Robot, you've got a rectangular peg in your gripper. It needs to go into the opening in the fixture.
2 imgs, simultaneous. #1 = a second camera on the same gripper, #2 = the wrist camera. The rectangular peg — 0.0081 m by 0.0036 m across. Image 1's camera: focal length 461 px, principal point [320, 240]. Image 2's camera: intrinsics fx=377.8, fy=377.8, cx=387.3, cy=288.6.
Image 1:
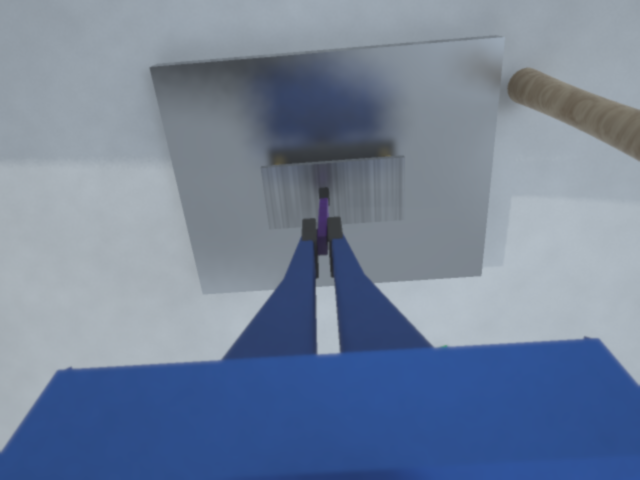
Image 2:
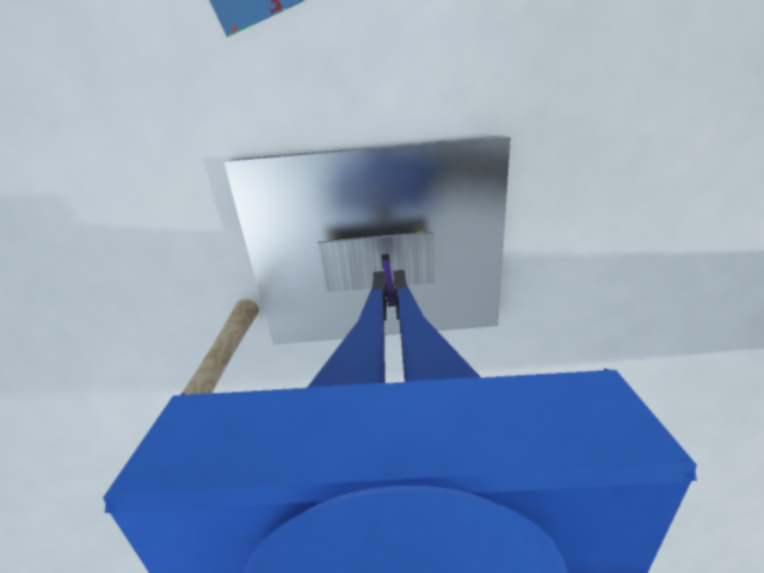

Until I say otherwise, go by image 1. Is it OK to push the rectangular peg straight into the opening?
Not yet. Move the rectangular peg 0.8 mm towards the camera. Then guide it straight in.
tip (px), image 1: [324, 206]
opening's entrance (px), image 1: [324, 197]
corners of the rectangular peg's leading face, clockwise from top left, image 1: [319, 198], [327, 197], [328, 215], [320, 215]
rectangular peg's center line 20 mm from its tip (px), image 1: [323, 227]
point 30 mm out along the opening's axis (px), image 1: [324, 227]
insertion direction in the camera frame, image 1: [0.00, -0.46, 0.89]
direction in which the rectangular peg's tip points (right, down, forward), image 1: [0.03, -0.47, 0.88]
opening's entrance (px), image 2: [385, 261]
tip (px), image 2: [386, 267]
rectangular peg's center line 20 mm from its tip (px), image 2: [389, 284]
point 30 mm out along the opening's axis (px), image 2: [387, 287]
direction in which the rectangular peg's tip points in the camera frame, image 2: [-0.06, -0.46, 0.89]
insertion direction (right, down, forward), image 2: [-0.03, -0.46, 0.89]
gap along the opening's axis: 8.9 mm
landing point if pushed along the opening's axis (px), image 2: [386, 260]
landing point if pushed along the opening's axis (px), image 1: [323, 198]
